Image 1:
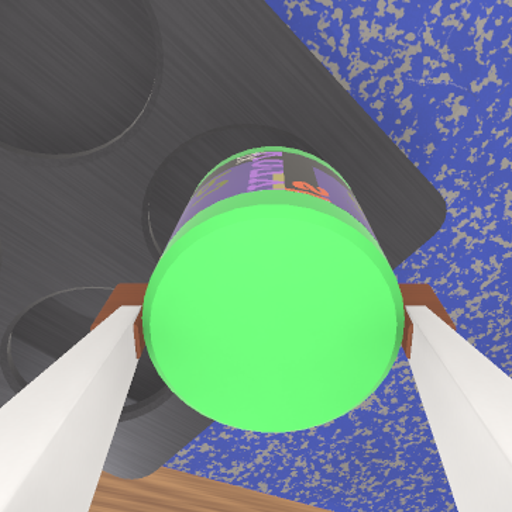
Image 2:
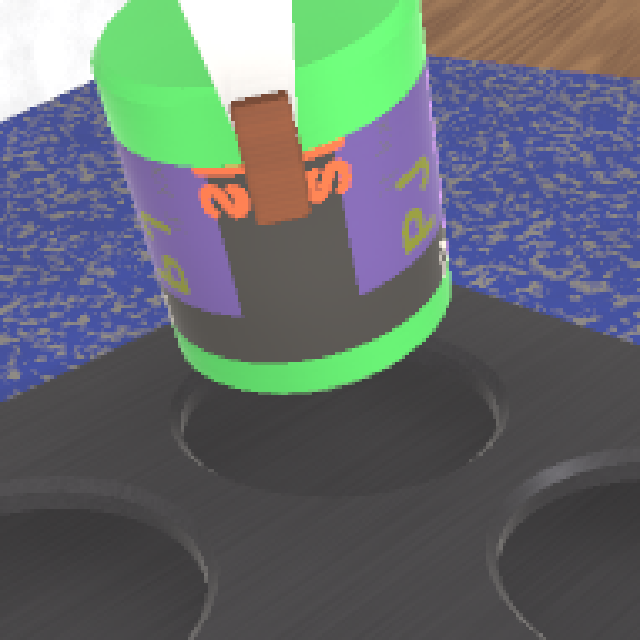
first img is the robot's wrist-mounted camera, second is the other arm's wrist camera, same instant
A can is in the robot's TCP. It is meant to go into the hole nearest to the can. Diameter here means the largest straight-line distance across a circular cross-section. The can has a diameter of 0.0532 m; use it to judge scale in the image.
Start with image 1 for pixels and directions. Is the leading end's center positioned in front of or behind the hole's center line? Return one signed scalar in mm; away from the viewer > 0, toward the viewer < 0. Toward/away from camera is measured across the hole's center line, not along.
-2.2
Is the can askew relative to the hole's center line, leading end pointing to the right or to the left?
right
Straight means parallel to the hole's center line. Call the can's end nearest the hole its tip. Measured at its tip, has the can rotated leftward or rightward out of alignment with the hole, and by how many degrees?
Rightward, 6.8°
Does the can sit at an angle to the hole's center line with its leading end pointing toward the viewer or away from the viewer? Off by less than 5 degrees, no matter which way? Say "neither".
away
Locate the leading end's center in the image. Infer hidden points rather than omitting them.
(273,231)
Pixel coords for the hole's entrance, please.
(244,220)
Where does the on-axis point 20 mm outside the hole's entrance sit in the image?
(251,251)
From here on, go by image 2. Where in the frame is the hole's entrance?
(337,402)
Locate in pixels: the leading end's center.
(313,311)
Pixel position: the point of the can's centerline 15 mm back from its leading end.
(298,243)
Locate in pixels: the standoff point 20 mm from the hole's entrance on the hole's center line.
(335,307)
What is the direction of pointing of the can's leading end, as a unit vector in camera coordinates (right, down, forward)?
[0.19, 0.65, 0.73]
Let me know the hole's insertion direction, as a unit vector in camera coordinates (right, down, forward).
[0.05, 0.78, 0.63]
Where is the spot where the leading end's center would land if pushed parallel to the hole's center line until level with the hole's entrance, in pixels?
(316,384)
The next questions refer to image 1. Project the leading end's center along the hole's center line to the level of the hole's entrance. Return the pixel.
(265,208)
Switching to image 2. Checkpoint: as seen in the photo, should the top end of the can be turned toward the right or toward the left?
right
